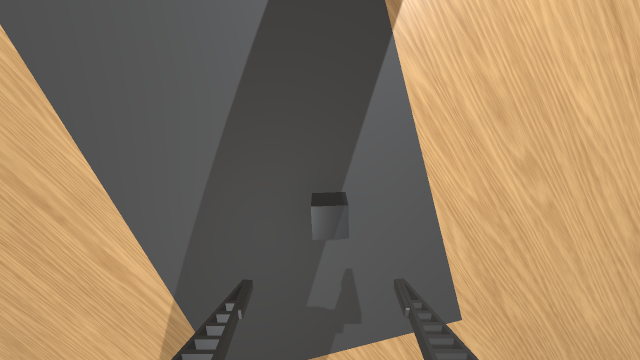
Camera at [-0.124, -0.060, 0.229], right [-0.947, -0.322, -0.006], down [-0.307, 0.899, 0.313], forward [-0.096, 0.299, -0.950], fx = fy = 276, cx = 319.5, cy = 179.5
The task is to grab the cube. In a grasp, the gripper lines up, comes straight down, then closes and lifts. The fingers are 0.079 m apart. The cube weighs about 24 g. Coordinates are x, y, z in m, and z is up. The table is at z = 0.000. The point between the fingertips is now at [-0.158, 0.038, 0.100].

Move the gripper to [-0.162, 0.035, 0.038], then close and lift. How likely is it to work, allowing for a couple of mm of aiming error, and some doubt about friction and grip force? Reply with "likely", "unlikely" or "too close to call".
unlikely

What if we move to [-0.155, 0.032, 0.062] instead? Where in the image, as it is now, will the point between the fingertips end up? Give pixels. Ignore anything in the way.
[320, 237]

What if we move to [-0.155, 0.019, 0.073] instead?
[327, 230]

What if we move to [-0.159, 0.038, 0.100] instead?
[325, 284]

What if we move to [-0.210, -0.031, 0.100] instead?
[464, 203]

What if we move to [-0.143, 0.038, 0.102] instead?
[295, 278]

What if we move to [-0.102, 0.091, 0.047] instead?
[233, 270]

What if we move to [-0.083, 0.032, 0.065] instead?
[216, 208]

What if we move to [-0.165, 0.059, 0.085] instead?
[322, 295]
